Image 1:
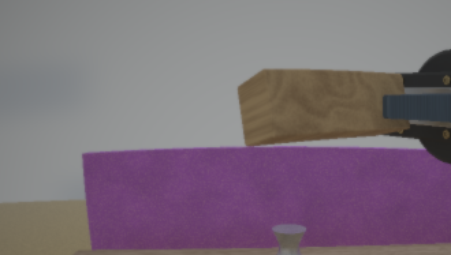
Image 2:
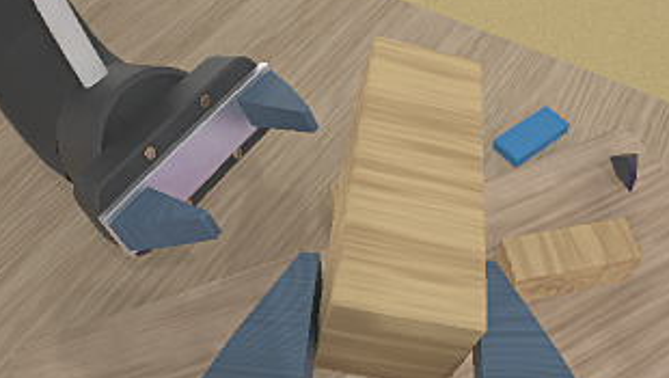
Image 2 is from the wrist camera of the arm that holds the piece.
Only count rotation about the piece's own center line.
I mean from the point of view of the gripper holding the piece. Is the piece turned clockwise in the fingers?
Yes
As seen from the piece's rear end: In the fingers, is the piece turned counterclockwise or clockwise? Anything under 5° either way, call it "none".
Clockwise
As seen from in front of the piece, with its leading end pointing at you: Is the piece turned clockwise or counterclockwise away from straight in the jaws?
Counterclockwise
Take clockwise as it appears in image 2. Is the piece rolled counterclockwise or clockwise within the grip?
Clockwise
